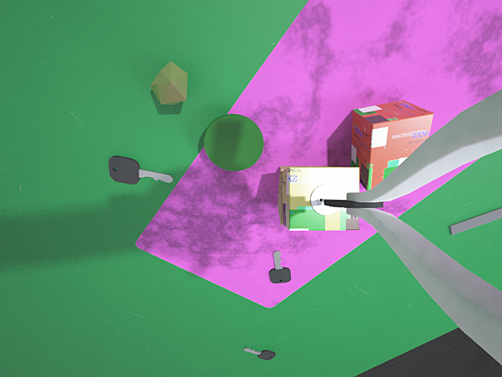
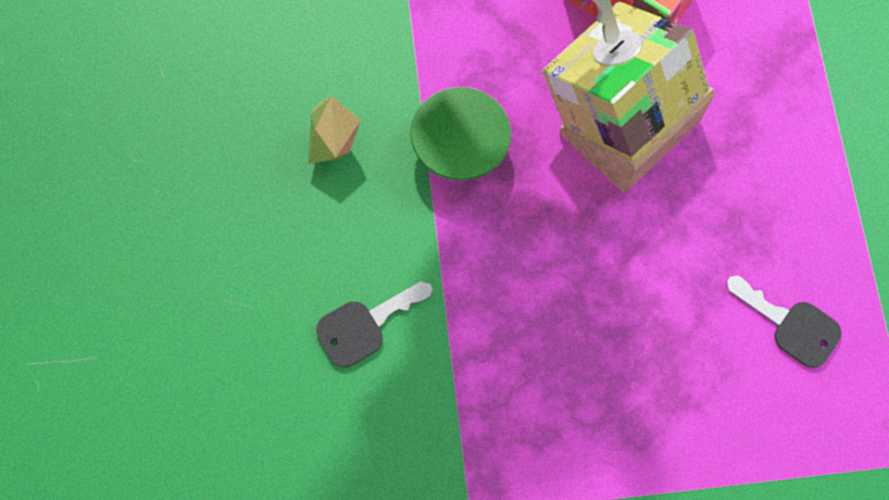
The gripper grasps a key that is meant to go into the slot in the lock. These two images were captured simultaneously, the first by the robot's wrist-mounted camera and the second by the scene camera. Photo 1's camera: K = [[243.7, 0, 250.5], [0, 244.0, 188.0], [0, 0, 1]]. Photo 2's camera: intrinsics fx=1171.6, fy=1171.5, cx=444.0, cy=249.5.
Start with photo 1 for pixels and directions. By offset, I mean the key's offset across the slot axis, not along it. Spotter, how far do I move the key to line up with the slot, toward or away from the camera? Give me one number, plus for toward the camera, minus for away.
-1 mm
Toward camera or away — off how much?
1 mm toward the camera.
